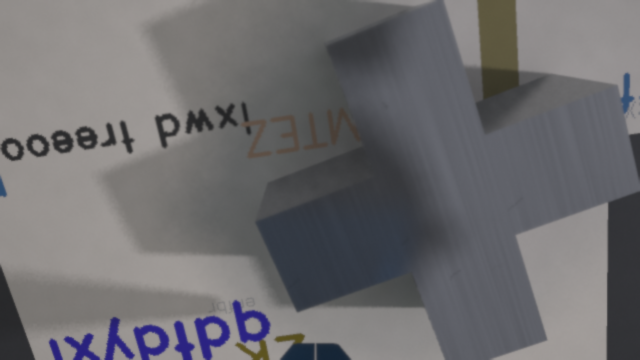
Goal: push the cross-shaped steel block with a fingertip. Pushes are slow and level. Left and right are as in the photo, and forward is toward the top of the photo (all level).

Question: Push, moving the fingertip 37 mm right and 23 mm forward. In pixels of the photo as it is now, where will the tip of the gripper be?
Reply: [494, 255]

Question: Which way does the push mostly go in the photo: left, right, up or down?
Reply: right

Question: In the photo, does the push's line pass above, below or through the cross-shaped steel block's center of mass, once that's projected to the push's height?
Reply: Below it

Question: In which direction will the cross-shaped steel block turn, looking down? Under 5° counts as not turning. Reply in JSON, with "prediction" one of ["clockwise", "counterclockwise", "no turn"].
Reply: {"prediction": "counterclockwise"}
